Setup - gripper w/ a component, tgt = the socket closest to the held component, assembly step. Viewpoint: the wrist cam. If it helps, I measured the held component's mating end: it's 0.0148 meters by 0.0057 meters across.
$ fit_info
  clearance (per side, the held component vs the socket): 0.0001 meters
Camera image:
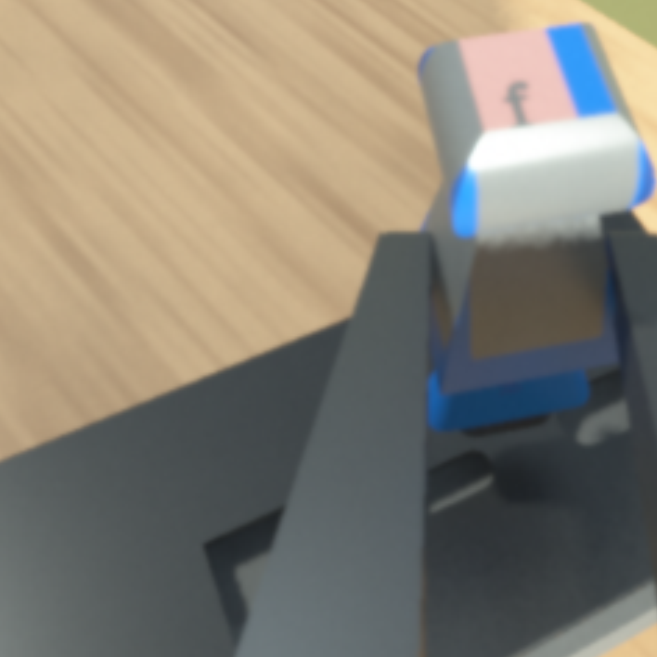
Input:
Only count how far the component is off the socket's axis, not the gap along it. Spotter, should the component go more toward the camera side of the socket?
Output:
Yes
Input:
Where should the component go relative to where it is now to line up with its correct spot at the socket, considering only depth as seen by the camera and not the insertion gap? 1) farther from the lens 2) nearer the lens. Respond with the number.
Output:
2
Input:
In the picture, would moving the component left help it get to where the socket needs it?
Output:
Yes
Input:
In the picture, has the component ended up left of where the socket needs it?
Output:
No
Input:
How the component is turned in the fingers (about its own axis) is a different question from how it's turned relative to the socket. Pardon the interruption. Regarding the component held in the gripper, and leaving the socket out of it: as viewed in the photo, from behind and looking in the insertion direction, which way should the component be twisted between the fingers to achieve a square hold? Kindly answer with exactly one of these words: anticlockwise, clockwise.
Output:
clockwise
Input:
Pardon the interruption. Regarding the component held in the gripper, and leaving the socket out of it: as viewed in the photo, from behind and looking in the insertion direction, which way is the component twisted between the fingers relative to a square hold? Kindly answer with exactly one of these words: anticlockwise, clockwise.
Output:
anticlockwise
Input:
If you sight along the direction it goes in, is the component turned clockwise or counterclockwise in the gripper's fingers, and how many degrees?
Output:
Counterclockwise, 11 degrees
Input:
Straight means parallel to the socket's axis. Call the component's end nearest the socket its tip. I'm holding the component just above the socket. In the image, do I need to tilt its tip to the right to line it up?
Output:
No
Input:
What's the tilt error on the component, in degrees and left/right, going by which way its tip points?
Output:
2° right
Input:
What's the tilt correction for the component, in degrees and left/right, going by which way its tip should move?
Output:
2° left
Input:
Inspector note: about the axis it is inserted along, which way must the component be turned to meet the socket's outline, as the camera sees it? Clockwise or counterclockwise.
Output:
counterclockwise
